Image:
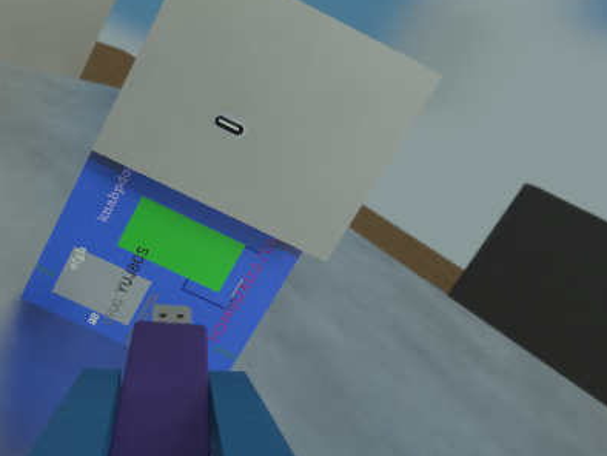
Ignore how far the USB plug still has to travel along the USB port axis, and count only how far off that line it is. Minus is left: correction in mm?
21 mm
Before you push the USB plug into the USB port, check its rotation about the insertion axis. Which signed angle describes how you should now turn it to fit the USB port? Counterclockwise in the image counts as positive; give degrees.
-25°
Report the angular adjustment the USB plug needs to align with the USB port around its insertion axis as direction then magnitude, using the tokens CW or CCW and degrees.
CW 25
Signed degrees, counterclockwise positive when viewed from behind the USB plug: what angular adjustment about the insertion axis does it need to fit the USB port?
-25
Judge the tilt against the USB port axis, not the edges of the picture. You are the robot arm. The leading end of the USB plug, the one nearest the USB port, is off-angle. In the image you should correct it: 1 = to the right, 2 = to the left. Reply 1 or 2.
2
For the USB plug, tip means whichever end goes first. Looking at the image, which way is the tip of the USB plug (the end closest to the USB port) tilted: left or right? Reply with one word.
right
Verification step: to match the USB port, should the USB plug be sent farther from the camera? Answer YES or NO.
NO
